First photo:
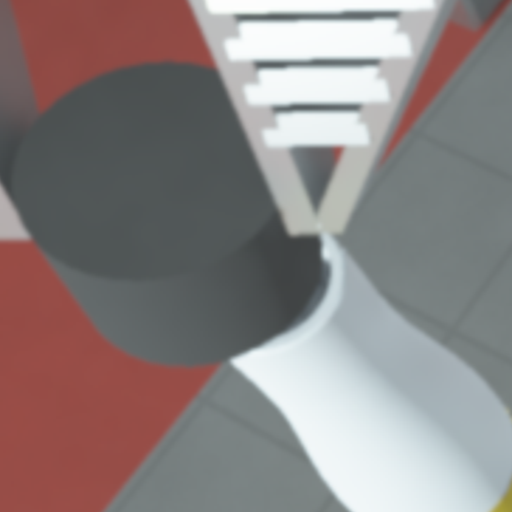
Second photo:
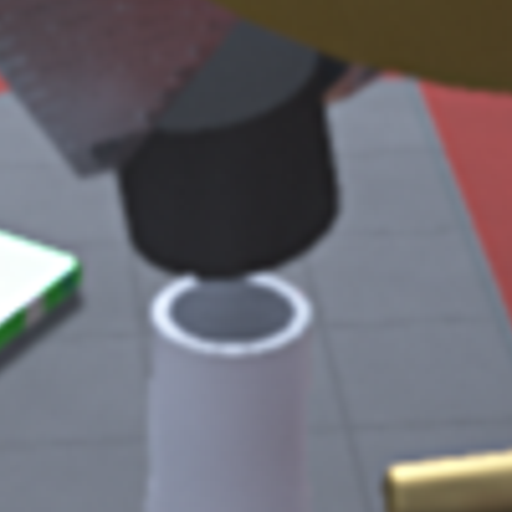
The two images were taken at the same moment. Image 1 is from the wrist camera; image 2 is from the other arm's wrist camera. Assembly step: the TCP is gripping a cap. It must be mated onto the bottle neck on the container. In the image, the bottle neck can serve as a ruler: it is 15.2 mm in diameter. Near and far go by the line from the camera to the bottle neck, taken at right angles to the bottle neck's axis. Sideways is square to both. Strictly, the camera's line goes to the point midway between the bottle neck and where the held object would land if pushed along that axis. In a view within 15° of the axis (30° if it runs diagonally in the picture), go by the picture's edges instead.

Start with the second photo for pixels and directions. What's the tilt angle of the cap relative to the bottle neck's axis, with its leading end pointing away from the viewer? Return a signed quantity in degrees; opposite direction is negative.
8
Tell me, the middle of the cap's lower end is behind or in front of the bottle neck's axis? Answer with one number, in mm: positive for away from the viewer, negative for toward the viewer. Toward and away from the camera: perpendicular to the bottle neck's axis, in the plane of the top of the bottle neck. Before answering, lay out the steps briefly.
The second photo: leading end at (234, 214), bottle neck at (231, 311)
The first photo: leading end at (204, 264), bottle neck at (268, 283)
Let g be the gap along the axis, d the offset away from the second photo's camera, and s the offset to the right in the second photo
s ≈ 0.1 mm
In the second photo it looks 9.1 mm out along the axis: 0.85 g + 0.52 d = 9.1
In the first photo it looks -2.9 mm across the axis (right is positive): -0.99 d - 0.16 s = -2.9
Solving: g = 8.9 mm, d = 2.9 mm
Final answer: 2.9
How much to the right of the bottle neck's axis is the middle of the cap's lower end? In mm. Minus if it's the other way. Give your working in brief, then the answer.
Leading end at (234, 214), bottle neck at (231, 311)
Gap along the axis ≈ 8.9 mm
Pushed straight on, it lands at (233, 295)
Its miss has a component of 1.0 px to the right
Scale that way ≈ 10.39 px/mm
Offset = 1.0 / 10.39 = 0.1 mm
Final answer: 0.1
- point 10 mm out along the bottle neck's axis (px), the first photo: (223, 235)
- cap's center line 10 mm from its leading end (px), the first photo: (177, 210)
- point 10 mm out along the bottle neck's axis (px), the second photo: (233, 219)
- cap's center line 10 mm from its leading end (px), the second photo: (218, 129)
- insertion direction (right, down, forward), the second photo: [-0.02, 0.93, 0.36]
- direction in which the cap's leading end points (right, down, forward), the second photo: [0.14, 0.87, 0.48]
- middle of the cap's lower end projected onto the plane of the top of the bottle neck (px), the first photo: (245, 305)
